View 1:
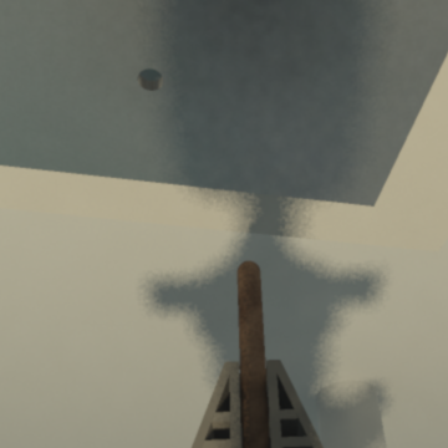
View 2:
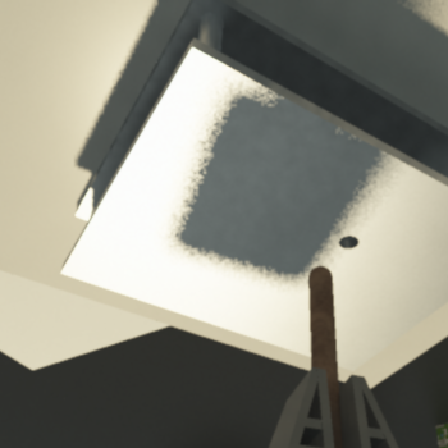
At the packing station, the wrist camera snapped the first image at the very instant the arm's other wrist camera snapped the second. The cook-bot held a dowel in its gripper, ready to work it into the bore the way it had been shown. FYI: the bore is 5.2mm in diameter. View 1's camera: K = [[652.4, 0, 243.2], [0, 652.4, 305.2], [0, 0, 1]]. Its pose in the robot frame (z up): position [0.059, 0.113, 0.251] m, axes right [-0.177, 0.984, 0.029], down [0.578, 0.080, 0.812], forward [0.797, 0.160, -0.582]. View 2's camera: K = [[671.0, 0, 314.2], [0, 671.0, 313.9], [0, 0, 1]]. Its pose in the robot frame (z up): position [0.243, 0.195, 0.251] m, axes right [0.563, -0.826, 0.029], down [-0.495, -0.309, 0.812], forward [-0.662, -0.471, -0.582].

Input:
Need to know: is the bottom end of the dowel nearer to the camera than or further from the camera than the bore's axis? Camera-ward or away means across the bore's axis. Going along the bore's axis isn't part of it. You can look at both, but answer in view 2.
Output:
Nearer
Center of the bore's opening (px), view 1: (150, 79)
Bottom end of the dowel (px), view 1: (248, 263)
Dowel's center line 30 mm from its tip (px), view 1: (254, 394)
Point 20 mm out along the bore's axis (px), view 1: (144, 145)
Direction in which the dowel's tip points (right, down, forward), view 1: [-0.03, -0.81, 0.58]
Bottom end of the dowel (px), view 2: (320, 268)
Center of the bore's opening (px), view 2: (348, 242)
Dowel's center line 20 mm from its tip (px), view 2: (323, 354)
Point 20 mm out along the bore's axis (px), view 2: (353, 304)
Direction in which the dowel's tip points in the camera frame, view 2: [-0.03, -0.81, 0.58]
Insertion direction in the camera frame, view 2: [-0.03, -0.81, 0.58]
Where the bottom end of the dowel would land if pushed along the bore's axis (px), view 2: (315, 161)
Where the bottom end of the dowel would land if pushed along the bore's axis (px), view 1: (244, 159)
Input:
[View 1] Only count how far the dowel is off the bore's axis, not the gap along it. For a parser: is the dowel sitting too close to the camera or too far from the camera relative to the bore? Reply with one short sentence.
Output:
It is too far from the camera.
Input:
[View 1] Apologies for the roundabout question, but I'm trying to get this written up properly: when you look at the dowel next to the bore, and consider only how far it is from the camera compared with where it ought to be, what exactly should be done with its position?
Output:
Move it closer to the camera
